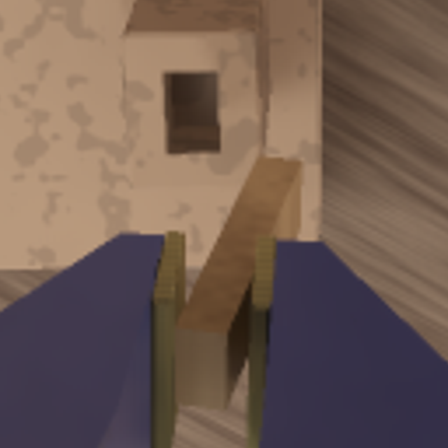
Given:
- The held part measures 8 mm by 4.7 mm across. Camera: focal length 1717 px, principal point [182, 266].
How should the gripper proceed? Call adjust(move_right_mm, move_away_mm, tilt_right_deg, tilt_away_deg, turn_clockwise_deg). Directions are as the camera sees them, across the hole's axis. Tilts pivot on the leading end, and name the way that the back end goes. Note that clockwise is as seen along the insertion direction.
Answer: adjust(-10.3, -4.7, 9, -6, -3)
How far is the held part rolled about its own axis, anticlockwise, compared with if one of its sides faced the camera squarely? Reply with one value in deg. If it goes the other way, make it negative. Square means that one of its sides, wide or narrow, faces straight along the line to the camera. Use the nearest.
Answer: 20
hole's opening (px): [191, 113]
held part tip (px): [279, 192]
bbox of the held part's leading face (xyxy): [256, 155, 302, 229]
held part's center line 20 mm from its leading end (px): [236, 288]
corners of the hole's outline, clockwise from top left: [162, 72], [217, 71], [220, 153], [166, 153]
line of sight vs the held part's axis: 30 degrees
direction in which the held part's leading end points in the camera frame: [0.25, -0.49, 0.84]
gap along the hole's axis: 6.9 mm
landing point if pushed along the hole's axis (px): [281, 167]
